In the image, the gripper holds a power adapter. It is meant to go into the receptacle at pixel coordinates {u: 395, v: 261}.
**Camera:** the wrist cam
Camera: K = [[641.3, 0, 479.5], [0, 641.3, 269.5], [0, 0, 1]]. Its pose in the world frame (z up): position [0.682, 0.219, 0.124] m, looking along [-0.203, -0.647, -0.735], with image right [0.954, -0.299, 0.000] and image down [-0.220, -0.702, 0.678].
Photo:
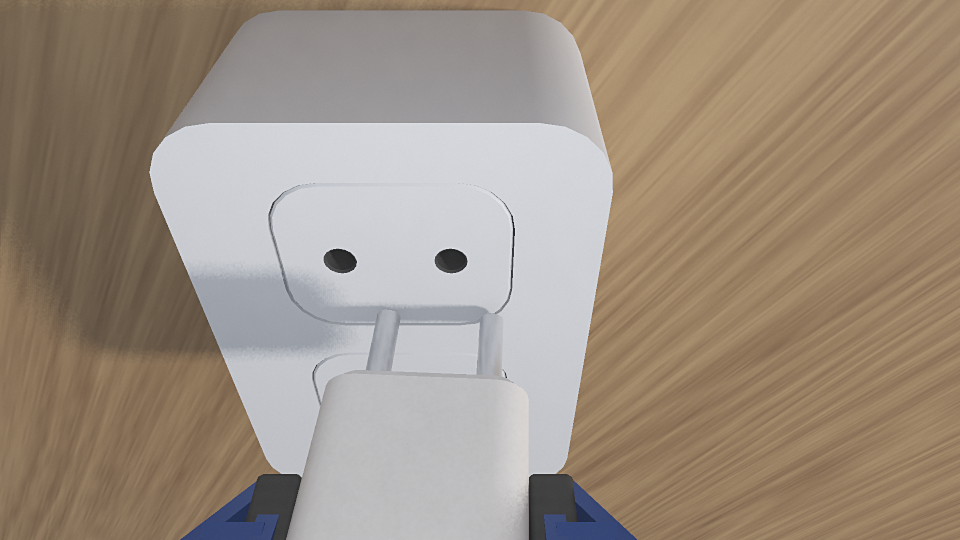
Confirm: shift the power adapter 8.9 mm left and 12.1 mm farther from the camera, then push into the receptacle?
Not yet. That move goes the wrong way. Tilt the power adapter's back end 2.4 degrees right and 3.6 degrees closer to the camera, pivoting on its tip. Move the power adapter 8.9 mm left and 12.1 mm closer to the camera. Then guide it straight in.

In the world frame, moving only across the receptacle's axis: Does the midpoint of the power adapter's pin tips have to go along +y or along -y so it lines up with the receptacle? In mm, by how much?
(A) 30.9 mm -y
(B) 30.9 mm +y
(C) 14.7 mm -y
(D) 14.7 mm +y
D

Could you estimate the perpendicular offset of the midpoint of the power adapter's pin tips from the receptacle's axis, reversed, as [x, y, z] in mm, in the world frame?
[-2.9, 14.7, 0.0]

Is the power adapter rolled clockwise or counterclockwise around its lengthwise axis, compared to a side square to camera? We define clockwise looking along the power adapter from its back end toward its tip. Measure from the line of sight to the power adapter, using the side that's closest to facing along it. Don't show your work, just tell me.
counterclockwise

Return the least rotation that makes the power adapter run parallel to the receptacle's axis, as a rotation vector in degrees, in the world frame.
[-2, 4, 0]

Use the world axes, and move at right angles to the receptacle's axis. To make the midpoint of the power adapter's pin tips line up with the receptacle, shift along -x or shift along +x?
-x

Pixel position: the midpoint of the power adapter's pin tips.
[440, 317]

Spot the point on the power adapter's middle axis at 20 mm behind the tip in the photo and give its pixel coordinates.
[429, 411]

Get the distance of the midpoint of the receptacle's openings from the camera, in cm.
11.1 cm

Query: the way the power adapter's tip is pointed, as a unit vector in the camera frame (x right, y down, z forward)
[0.05, -0.72, 0.69]

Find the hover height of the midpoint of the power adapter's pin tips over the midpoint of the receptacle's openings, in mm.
0.8

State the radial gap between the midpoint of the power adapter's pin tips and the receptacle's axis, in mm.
15.0
